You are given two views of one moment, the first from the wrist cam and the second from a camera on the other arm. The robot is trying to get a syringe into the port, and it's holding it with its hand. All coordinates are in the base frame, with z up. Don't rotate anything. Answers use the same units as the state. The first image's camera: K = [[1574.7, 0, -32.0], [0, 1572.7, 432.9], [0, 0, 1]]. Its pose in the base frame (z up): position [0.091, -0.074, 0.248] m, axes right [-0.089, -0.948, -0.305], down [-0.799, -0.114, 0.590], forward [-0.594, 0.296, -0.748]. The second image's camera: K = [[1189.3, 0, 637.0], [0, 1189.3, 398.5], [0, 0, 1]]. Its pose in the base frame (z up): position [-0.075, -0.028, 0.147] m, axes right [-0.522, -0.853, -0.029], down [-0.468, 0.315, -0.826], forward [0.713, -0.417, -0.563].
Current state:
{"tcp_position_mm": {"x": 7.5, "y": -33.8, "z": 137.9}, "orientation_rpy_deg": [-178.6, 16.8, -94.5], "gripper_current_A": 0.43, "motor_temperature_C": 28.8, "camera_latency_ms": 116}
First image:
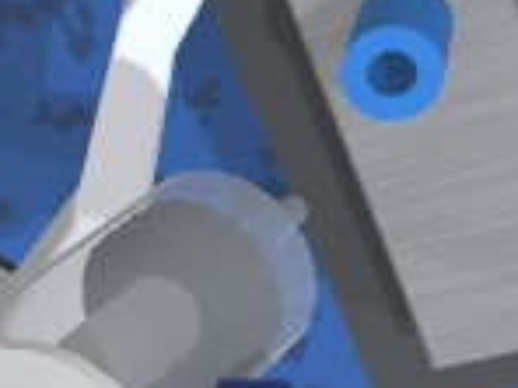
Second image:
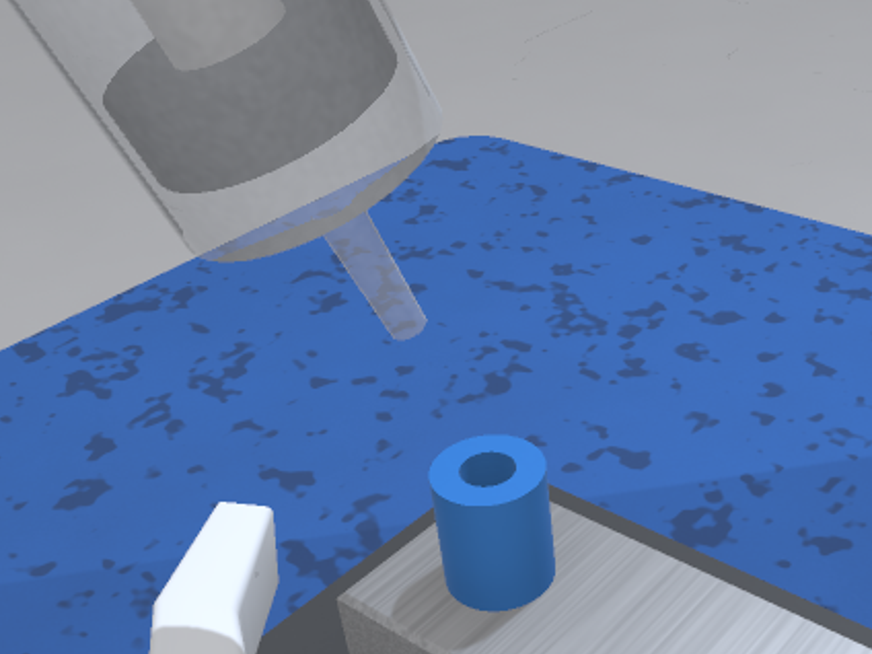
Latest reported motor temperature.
28.8 C

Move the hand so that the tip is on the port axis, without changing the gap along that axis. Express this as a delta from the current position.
{"x": 6.1, "y": -7.6, "z": 0.0}

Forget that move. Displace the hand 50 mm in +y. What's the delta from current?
{"x": 0.0, "y": 50.0, "z": 0.0}
